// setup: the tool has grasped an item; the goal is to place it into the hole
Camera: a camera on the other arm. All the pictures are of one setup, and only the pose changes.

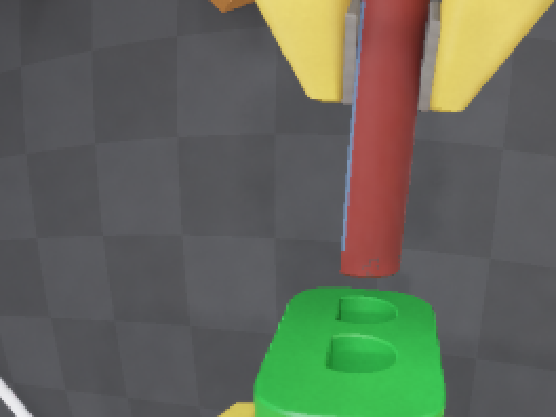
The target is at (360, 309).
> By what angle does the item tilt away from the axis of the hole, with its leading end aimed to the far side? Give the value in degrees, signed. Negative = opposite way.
0
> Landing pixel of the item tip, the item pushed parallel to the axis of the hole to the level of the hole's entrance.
(360, 309)
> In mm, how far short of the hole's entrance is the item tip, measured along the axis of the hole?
8 mm

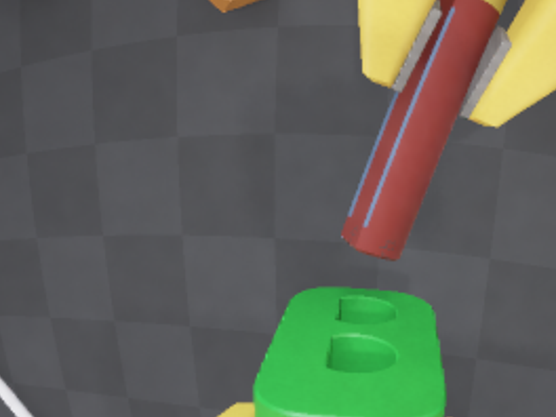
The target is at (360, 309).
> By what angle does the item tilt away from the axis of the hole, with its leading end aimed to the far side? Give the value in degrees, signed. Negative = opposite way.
-8
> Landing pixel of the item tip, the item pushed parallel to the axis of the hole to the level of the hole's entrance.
(361, 302)
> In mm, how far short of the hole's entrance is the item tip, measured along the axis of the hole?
10 mm

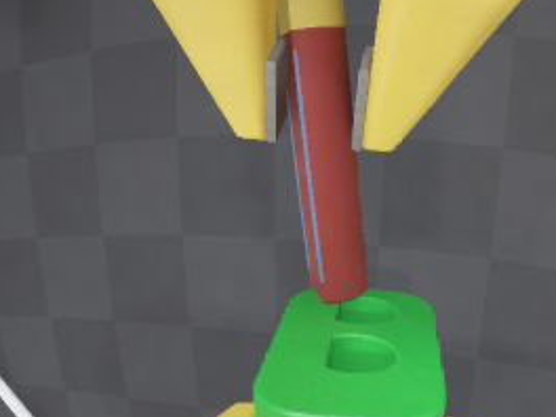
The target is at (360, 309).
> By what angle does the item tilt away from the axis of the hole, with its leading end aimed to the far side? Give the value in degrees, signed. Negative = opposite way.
0
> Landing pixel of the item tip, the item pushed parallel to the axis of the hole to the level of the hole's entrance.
(335, 296)
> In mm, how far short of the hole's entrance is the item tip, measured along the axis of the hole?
1 mm

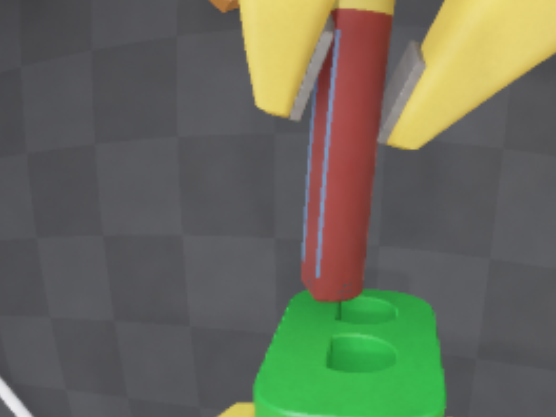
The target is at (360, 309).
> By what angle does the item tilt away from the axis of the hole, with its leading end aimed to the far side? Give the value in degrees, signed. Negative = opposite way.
0
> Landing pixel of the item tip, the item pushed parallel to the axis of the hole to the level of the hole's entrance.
(326, 306)
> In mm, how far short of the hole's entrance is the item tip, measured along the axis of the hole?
3 mm

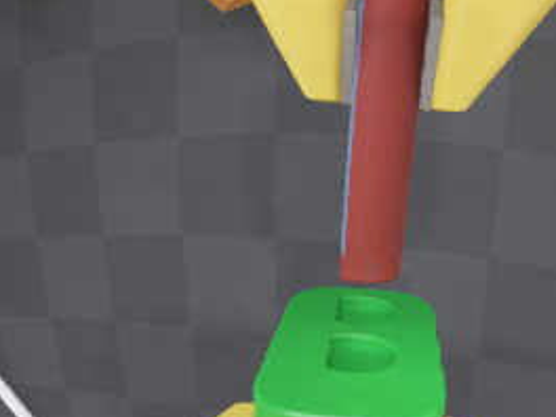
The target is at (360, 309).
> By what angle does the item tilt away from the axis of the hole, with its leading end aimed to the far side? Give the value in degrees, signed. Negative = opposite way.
0
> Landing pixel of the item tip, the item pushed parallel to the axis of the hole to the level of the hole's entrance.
(359, 316)
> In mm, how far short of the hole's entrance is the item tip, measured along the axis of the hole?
8 mm

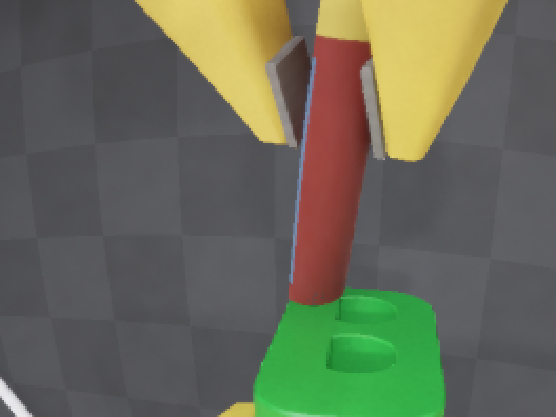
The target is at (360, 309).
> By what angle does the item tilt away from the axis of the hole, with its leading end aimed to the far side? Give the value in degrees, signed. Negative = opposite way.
+18
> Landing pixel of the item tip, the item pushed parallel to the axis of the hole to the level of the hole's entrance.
(310, 296)
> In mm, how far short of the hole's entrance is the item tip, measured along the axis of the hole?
2 mm

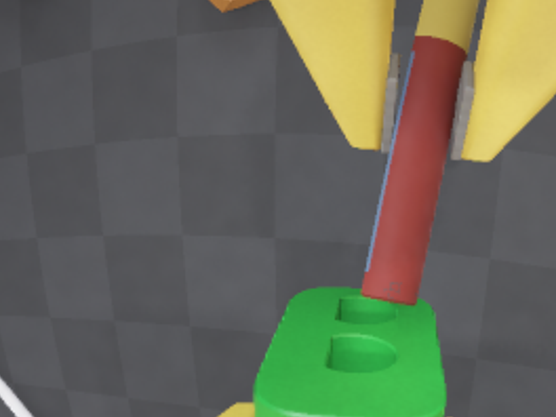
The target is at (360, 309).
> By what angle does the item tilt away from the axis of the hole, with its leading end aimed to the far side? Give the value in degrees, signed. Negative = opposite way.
-20
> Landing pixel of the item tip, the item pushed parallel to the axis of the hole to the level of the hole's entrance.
(380, 311)
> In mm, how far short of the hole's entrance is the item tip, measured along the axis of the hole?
2 mm

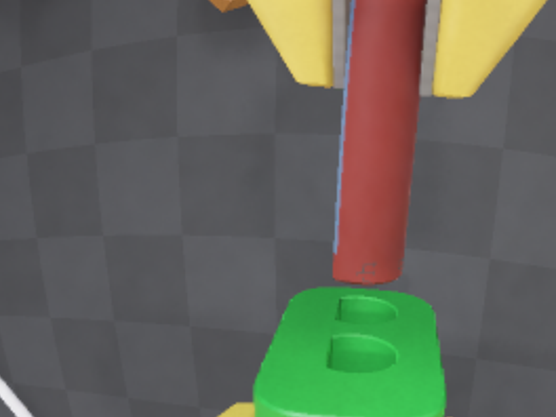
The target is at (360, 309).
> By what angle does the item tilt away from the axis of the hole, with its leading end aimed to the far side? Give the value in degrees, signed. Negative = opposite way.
0
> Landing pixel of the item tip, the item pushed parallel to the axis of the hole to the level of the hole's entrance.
(356, 334)
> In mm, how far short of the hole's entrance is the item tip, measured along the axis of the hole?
10 mm
